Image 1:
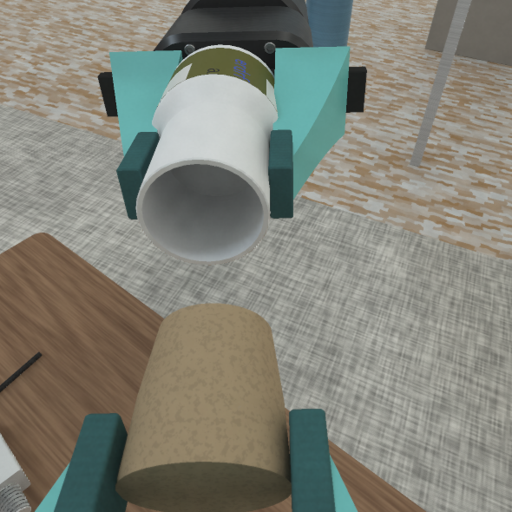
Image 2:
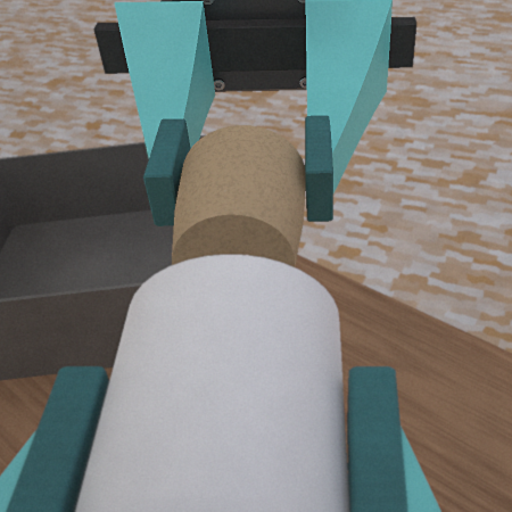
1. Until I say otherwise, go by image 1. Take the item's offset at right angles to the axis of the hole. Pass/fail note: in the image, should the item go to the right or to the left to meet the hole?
To the left
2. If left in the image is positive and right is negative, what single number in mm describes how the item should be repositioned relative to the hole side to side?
+8 mm
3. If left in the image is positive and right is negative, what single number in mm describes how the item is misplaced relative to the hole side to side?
-8 mm
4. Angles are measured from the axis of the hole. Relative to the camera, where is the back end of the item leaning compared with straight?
Away from the camera
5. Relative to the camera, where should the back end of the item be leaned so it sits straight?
Toward the camera
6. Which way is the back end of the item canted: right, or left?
It's canted right.
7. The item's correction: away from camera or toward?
Toward the camera.
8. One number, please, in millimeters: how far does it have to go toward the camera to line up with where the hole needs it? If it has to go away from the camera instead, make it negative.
+16 mm
